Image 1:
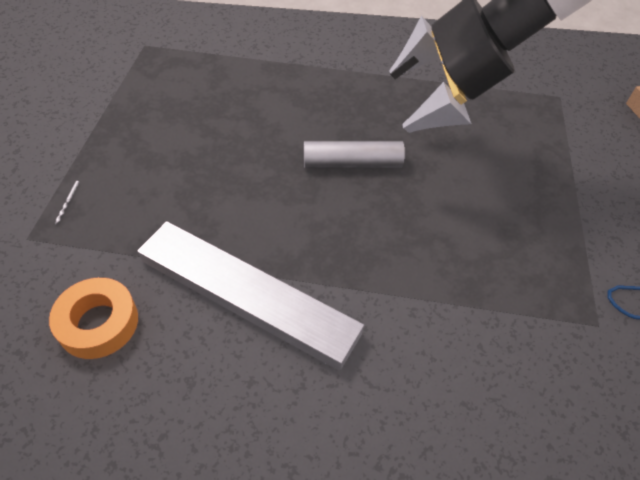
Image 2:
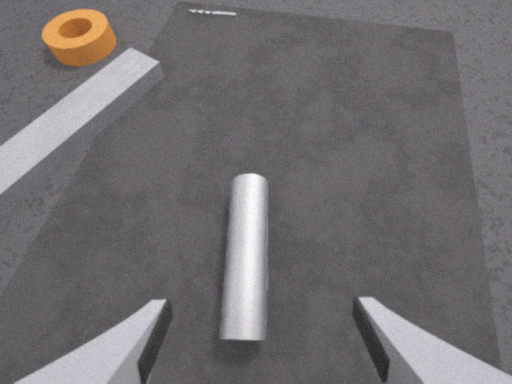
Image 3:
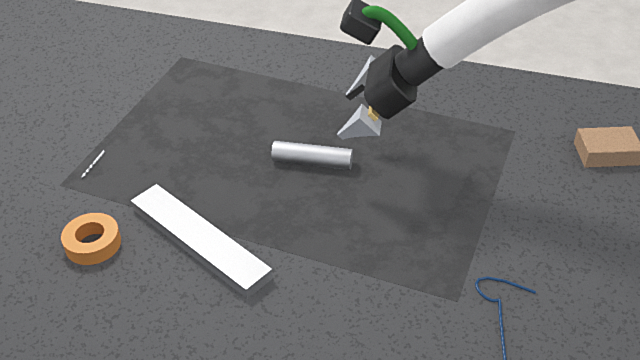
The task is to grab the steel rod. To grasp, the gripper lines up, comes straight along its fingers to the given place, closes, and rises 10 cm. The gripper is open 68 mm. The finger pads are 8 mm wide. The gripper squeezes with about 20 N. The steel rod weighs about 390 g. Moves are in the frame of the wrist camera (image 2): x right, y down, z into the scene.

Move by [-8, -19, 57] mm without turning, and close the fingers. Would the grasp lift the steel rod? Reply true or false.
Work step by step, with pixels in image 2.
Open fingertips: [187, 234] and [304, 232]
Their height above the table: 29 mm
Way in: clear.
Between the pads: nothing. They close 1 mm short of it.
Answer: false

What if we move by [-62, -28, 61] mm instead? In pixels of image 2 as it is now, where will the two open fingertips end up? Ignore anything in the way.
[97, 218] and [212, 216]

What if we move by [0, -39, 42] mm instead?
[195, 201] and [325, 199]

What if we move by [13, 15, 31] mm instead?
[218, 313] and [358, 311]

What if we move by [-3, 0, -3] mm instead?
[160, 311] and [346, 309]

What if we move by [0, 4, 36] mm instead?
[192, 286] and [328, 285]

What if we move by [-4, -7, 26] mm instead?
[178, 271] and [324, 269]

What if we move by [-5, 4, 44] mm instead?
[186, 280] and [314, 279]
